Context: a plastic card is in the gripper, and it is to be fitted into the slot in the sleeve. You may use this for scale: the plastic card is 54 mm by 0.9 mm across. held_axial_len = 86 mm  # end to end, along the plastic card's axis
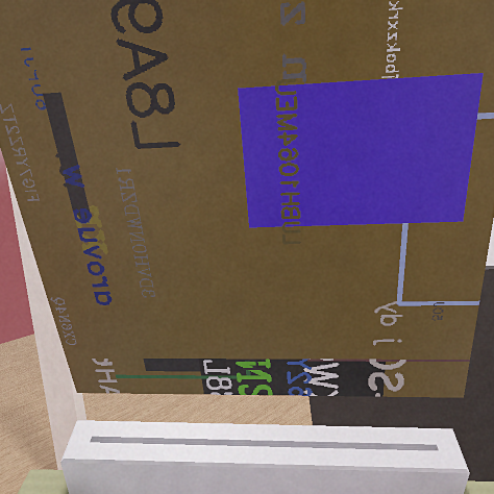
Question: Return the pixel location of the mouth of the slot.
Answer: (261,443)

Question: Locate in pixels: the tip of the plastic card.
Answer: (261,393)

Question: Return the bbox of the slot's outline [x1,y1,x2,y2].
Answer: [96, 436, 431, 450]

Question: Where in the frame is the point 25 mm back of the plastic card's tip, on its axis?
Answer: (248,237)

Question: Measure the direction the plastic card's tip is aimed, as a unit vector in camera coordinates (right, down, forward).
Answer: [0.08, 0.87, 0.49]

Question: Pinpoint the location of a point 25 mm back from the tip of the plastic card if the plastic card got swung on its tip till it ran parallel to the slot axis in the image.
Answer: (262,237)

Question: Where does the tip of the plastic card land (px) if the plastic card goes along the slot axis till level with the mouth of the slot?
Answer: (261,456)

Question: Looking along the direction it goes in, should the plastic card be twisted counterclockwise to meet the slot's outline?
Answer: Yes.

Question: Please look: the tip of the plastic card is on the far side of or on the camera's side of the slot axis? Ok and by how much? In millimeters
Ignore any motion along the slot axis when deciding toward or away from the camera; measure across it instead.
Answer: 2.5 mm to the camera's side

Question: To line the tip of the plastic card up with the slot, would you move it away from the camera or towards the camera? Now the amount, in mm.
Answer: 2.5 mm away

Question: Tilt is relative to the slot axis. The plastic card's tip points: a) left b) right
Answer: b

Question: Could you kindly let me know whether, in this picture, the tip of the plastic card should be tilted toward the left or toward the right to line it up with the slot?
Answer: The tip should be tilted toward the left.
